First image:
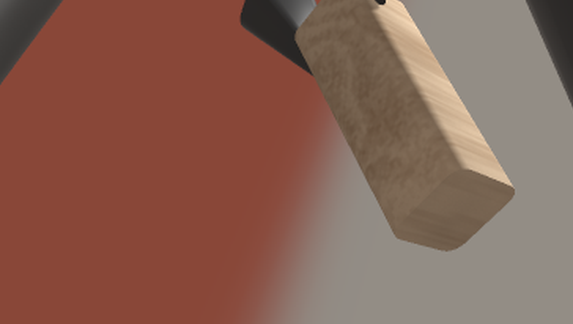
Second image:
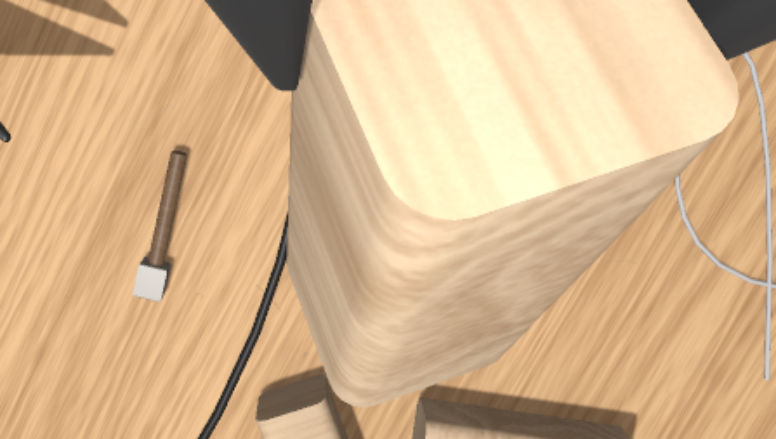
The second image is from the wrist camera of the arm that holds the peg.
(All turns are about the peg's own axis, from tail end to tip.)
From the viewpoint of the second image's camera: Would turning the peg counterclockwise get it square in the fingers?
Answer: No

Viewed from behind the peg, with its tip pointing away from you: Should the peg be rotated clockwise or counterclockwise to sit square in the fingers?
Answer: Clockwise

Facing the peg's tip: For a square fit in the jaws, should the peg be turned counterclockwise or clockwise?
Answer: Counterclockwise

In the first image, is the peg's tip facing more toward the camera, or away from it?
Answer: Toward

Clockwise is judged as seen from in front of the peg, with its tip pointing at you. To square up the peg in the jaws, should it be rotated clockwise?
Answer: No
